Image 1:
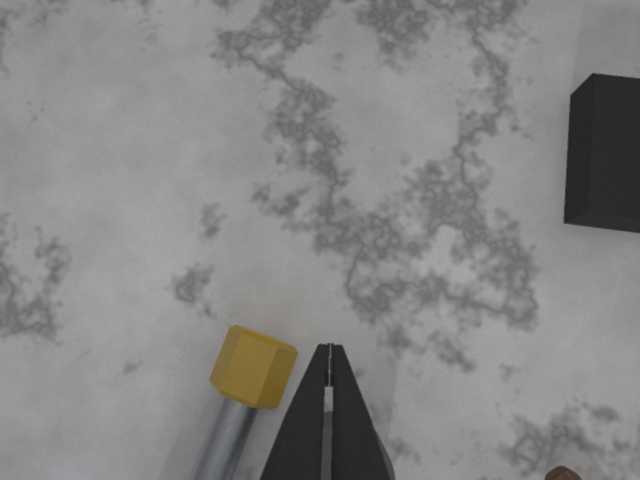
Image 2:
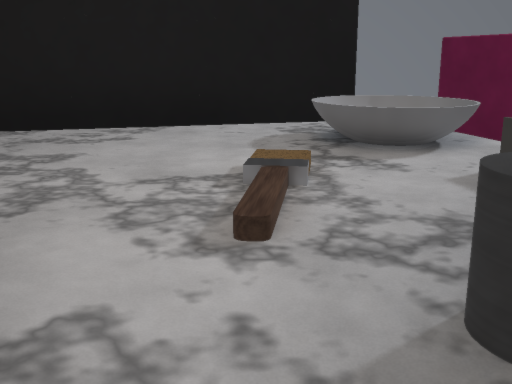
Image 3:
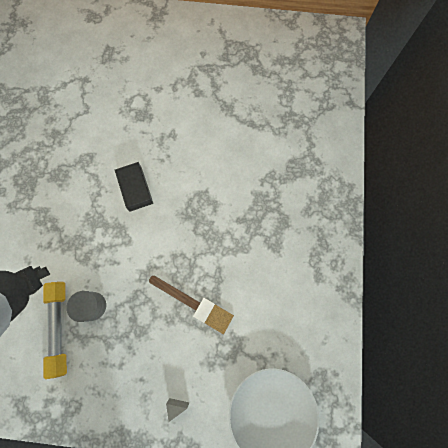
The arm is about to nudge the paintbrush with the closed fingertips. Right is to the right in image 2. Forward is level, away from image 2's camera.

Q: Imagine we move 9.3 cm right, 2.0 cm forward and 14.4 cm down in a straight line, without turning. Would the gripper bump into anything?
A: Yes.
